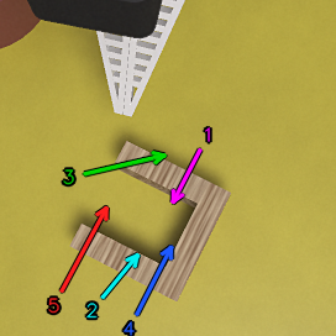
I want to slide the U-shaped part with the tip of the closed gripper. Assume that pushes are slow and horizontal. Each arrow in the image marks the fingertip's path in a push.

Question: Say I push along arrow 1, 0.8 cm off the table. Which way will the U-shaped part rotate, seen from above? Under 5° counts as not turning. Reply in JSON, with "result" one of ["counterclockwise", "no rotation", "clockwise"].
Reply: {"result": "no rotation"}

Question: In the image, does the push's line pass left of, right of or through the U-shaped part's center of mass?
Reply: Through it

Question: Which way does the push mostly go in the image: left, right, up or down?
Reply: down

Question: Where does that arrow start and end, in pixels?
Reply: From [199, 150] to [173, 201]
